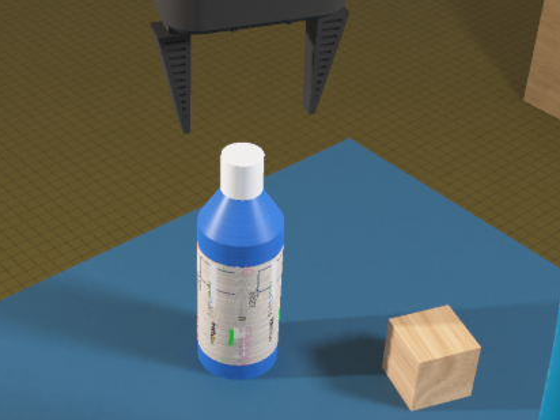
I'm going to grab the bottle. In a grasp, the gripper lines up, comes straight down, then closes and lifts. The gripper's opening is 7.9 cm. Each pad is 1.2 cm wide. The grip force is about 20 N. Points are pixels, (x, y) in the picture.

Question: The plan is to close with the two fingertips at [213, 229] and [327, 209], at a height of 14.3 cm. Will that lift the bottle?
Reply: No
